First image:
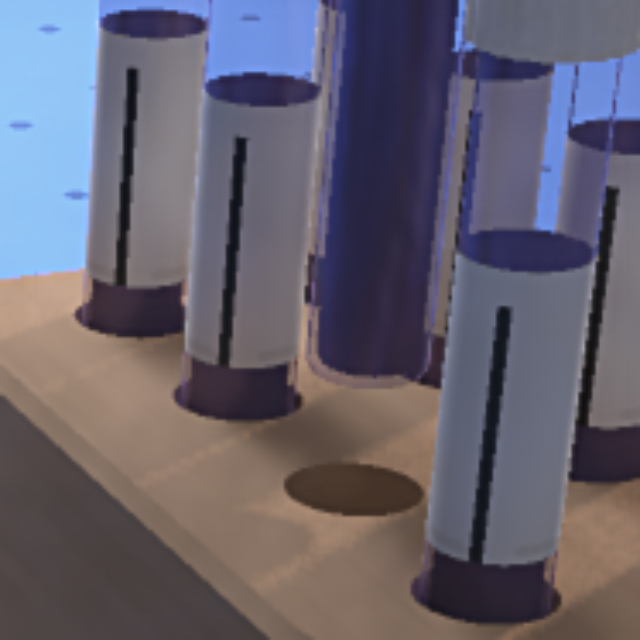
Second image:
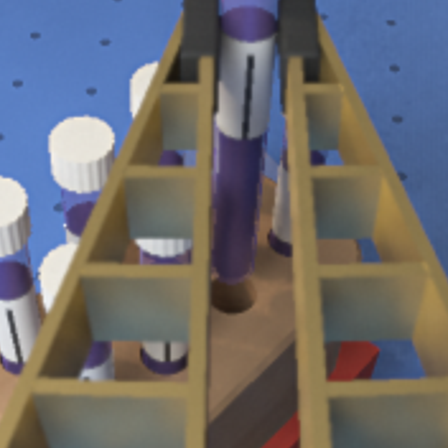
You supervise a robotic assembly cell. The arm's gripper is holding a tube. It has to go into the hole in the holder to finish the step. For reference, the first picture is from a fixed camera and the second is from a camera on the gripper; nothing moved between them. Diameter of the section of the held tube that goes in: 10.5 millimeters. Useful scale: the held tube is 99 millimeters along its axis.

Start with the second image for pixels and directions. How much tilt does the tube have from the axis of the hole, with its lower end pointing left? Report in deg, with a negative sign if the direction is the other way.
0
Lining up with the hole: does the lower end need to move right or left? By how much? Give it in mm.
0.7 mm right
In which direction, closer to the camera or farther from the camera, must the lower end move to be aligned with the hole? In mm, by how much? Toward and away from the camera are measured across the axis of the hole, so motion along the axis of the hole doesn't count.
0.2 mm farther
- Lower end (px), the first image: [366, 369]
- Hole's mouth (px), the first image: [353, 489]
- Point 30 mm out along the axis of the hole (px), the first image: [385, 157]
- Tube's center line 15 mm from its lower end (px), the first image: [383, 202]
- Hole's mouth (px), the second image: [232, 293]
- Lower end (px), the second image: [231, 267]
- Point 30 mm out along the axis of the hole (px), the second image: [238, 215]
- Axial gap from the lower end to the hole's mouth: 10.9 mm
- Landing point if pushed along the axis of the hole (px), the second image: [229, 294]
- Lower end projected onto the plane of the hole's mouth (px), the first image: [355, 486]
